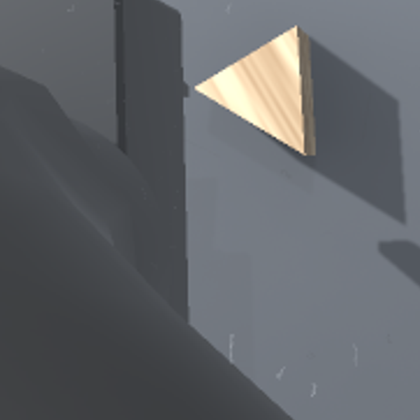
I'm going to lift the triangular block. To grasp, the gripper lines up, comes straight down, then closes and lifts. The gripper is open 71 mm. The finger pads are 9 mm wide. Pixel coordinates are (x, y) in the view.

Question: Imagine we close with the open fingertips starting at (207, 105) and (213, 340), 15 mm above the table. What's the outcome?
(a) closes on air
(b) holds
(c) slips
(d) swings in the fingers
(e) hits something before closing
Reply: e
